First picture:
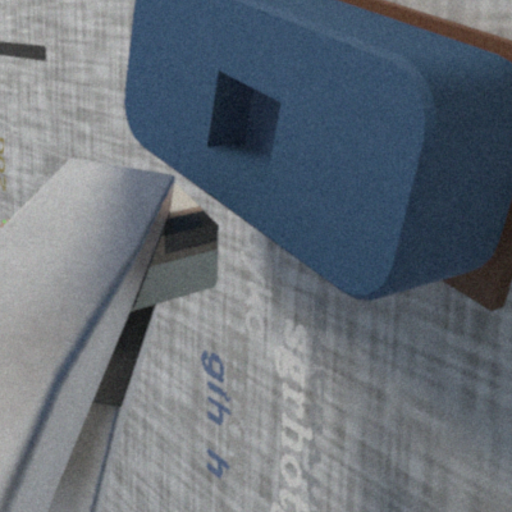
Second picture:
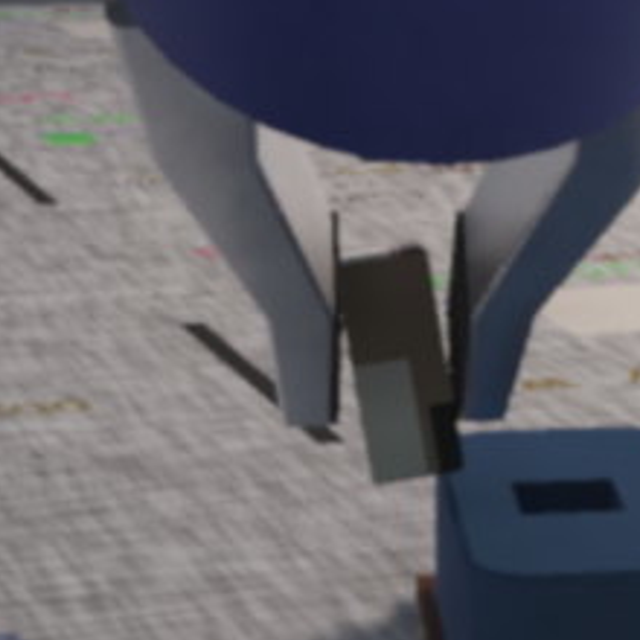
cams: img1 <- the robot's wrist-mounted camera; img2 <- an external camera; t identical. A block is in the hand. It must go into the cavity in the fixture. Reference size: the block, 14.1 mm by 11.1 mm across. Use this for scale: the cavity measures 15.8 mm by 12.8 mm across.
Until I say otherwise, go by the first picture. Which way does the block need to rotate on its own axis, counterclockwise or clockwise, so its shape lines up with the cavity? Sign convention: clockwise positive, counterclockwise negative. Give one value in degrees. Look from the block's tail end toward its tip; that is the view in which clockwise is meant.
0

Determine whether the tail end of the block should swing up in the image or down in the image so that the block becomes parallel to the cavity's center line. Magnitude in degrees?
4° up

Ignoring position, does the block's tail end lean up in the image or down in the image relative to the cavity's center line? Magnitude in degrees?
4° down

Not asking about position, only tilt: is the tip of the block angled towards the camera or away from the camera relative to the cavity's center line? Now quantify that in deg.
10° towards

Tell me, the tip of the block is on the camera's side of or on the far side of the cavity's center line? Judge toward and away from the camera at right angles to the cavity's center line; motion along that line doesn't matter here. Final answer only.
Far side

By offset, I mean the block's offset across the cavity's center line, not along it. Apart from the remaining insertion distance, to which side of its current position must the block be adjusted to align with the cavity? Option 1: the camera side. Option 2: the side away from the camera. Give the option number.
1

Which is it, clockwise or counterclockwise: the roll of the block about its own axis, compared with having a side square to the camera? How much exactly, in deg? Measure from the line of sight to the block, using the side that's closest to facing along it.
33° clockwise
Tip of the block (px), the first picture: (199, 233)
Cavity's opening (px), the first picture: (241, 126)
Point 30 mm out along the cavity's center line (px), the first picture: (49, 140)
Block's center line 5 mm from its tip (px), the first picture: (169, 240)
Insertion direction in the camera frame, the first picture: [0.76, -0.08, 0.65]
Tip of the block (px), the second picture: (416, 471)
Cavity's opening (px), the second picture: (567, 496)
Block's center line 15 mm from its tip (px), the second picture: (396, 353)
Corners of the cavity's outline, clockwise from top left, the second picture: (509, 482), (611, 478), (626, 510), (521, 515)
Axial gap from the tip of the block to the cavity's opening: 3.6 mm
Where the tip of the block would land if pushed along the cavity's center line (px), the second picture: (417, 498)
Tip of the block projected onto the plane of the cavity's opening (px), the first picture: (218, 230)

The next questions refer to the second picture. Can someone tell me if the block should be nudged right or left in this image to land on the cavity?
It should be nudged right.

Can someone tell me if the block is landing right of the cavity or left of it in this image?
It's landing left of it.

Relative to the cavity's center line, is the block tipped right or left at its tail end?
Left
